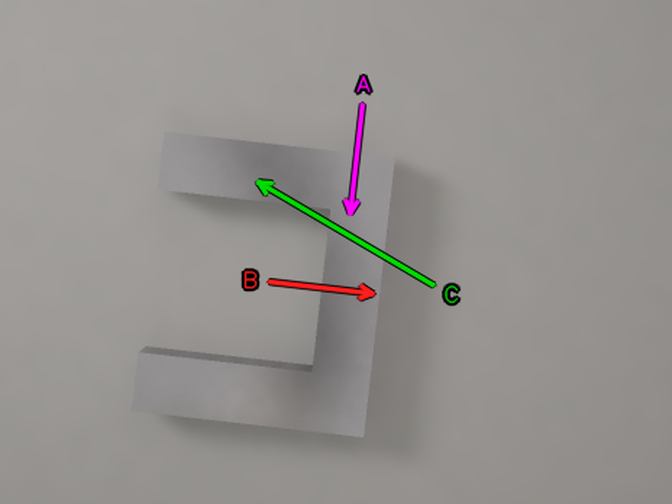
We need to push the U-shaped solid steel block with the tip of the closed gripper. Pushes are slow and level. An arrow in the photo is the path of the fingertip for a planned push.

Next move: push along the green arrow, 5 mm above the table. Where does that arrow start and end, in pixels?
From (433, 285) to (258, 182)

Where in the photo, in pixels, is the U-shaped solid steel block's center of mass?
(287, 284)

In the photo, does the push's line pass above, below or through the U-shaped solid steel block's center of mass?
Above it

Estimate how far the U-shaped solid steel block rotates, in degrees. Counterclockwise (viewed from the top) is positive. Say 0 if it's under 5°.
37
